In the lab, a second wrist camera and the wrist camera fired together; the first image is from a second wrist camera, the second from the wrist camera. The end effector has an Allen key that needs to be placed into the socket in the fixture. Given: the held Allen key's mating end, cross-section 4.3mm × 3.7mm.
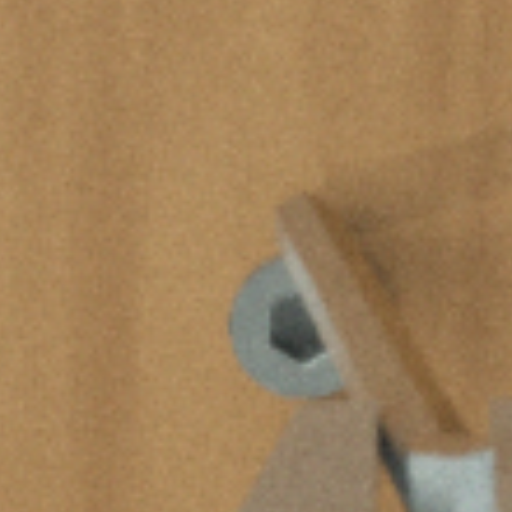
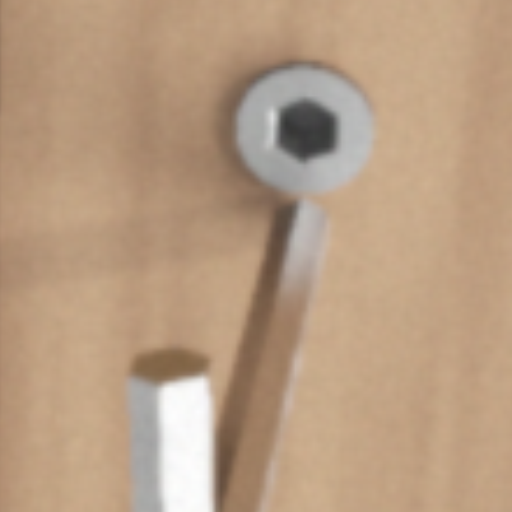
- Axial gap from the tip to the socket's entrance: 0 mm

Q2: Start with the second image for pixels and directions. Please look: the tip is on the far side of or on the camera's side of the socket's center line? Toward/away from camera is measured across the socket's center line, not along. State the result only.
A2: Far side

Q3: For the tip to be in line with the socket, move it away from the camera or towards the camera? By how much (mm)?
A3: Towards, 7 mm
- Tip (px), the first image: (303, 222)
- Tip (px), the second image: (302, 223)
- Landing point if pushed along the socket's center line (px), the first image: (303, 221)

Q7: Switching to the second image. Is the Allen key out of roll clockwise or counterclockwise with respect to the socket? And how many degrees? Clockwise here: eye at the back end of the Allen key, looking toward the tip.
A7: Counterclockwise, 4°
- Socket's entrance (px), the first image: (304, 327)
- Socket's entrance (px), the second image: (304, 131)
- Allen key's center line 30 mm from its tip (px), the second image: (248, 439)
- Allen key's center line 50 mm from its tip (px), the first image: (421, 441)
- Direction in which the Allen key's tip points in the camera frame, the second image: [0.19, -0.49, 0.85]
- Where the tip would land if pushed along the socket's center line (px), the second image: (302, 222)
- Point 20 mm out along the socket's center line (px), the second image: (269, 261)
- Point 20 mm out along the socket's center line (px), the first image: (343, 411)
